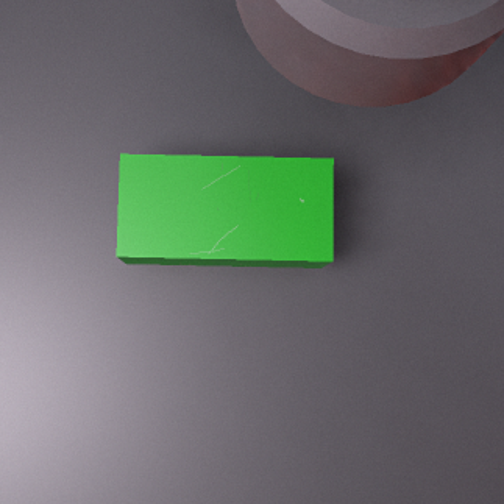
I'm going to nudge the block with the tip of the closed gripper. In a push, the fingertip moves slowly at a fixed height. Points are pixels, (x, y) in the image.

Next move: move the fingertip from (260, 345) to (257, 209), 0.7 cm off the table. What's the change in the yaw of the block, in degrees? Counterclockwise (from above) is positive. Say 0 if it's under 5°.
24
